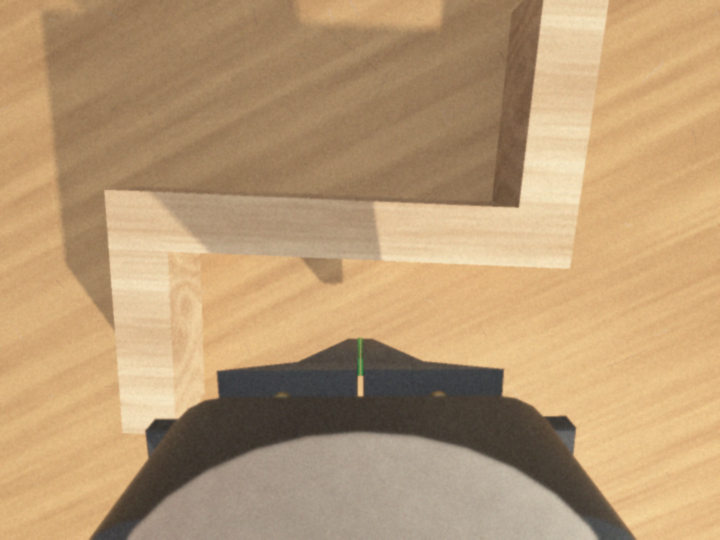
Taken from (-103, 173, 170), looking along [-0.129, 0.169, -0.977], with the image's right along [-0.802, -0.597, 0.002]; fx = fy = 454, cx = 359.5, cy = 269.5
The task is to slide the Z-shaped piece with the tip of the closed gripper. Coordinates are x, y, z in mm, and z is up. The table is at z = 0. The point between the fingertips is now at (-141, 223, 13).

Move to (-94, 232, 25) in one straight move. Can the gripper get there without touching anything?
Yes.

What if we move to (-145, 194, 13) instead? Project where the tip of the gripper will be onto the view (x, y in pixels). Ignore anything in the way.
(417, 289)
